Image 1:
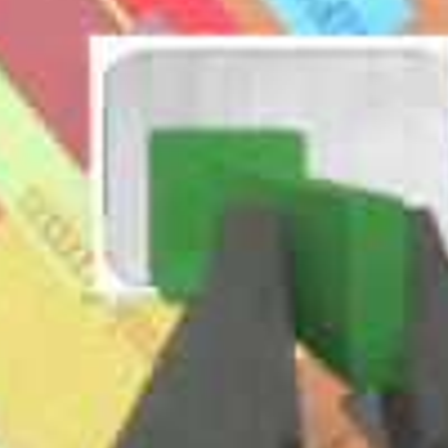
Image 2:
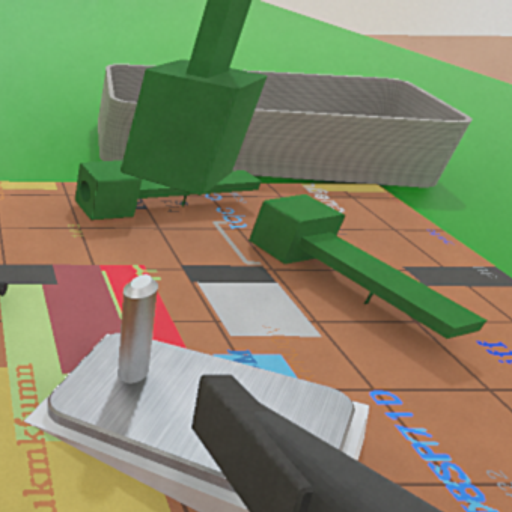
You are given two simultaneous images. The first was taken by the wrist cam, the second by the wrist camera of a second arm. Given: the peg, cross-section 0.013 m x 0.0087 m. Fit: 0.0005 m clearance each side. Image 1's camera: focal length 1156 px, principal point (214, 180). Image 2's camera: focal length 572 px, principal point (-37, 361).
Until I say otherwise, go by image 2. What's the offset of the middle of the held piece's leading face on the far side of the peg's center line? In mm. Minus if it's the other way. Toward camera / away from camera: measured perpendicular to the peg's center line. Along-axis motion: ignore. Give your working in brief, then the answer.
Leading end at (176, 172), peg at (141, 281)
Gap along the axis ≈ 31.3 mm
Pushed straight on, it lands at (164, 286)
Its miss has a component of 3.1 px towards the camera
Scale that way ≈ 1.66 px/mm
Offset = 3.1 / 1.66 = 1.9 mm
Answer: -1.9

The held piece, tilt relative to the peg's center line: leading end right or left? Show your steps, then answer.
Leading end at (176, 172)
30 mm back along its center line: (220, 33)
If it were straight, that would be at (192, 32)
The difference has a component of 27.8 px right
At about 5.01 px/mm, that's 27.8 / 5.01 = 5.5 mm
Its rear end leans asin(5.5 / 30) = 11° that way, so its leading end points left
Answer: left

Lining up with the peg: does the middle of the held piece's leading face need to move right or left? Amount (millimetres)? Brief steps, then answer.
Leading end at (176, 172), peg at (141, 281)
Gap along the axis ≈ 31.3 mm
Pushed straight on, it lands at (164, 286)
Its miss has a component of 23.2 px right
Scale that way ≈ 3.75 px/mm
Offset = 23.2 / 3.75 = 6.2 mm
Answer: left, 6.2 mm
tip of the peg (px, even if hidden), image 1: (180, 181)
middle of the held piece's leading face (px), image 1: (211, 205)
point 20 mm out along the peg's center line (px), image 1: (174, 197)
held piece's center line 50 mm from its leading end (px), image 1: (275, 239)
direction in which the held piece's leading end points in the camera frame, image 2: [-0.08, 0.79, 0.60]
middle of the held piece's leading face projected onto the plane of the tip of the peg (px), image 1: (215, 179)

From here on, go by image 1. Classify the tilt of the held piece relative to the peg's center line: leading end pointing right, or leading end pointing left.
left

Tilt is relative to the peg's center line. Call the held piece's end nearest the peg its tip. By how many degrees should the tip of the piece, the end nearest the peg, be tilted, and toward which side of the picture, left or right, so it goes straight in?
10° to the right
